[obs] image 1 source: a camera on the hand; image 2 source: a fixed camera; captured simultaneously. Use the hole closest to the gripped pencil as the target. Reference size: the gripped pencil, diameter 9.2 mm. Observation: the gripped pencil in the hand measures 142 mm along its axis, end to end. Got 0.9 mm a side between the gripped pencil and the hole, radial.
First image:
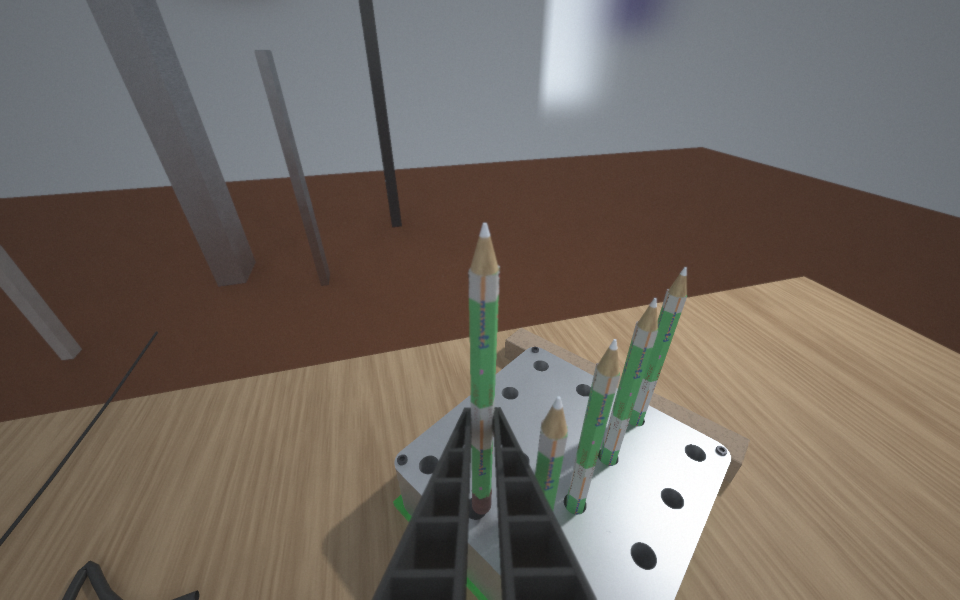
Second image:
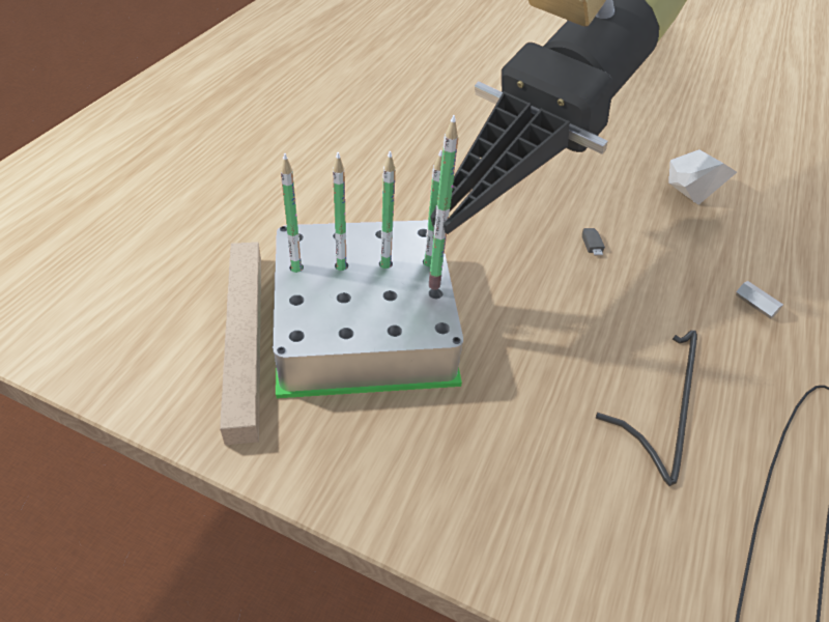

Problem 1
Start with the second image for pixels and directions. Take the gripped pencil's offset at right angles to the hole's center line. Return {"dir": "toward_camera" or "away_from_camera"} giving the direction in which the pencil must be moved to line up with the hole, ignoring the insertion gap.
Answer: {"dir": "toward_camera"}
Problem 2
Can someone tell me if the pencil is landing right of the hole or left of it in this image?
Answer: It's landing left of it.
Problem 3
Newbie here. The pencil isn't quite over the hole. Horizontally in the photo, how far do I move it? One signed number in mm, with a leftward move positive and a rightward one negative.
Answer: -1.6 mm
